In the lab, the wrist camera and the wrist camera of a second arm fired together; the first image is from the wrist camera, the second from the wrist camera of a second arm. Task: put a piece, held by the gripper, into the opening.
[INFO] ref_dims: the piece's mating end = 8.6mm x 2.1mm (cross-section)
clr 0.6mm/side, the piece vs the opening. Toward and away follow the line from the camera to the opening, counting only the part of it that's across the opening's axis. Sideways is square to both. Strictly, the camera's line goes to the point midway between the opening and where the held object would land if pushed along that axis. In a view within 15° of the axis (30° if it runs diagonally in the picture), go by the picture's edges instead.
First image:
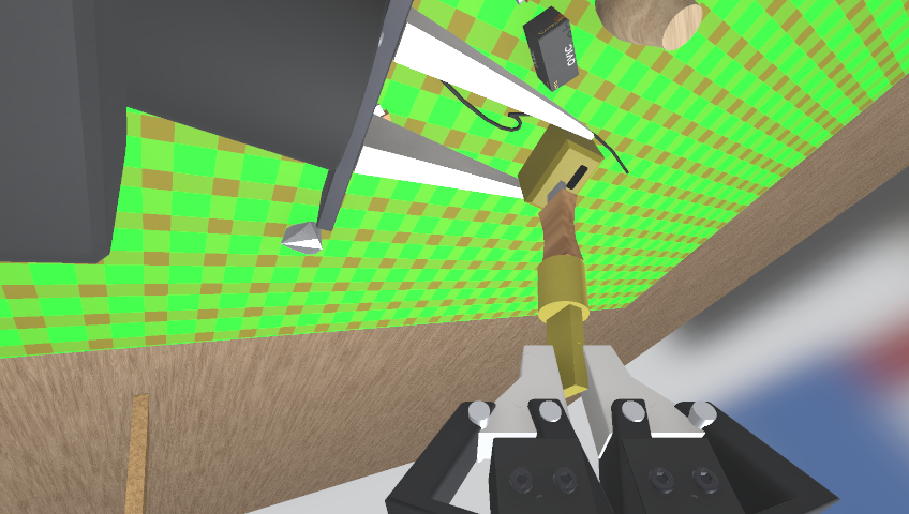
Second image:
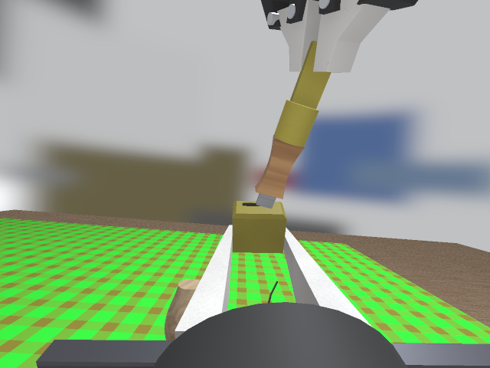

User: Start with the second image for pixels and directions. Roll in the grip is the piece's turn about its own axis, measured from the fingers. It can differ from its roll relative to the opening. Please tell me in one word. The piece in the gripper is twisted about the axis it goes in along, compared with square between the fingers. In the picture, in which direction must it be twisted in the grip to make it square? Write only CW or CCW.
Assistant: CCW
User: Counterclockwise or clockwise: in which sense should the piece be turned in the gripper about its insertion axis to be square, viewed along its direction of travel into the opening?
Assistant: Counterclockwise
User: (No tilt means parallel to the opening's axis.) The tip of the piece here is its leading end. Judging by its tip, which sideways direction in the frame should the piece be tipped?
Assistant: Right
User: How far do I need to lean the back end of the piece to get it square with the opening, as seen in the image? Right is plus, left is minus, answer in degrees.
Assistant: -15°
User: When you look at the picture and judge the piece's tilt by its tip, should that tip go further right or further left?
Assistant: The tip should go further right.
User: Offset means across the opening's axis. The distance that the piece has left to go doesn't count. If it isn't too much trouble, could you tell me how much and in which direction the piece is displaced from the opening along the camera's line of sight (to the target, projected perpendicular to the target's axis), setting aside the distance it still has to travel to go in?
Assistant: 5 mm toward the camera
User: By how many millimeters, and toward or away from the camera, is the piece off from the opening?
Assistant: 5 mm toward the camera.
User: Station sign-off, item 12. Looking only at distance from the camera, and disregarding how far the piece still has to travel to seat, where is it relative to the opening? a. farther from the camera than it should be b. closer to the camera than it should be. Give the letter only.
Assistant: b
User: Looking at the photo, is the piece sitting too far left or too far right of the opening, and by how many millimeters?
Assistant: Too far right, 7 mm
